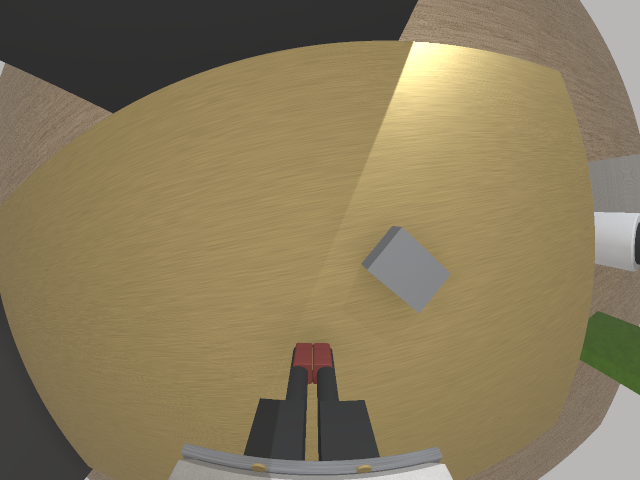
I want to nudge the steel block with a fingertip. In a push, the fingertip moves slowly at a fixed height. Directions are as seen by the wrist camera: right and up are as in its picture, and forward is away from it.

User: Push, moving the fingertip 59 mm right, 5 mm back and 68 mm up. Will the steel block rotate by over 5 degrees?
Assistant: Yes.
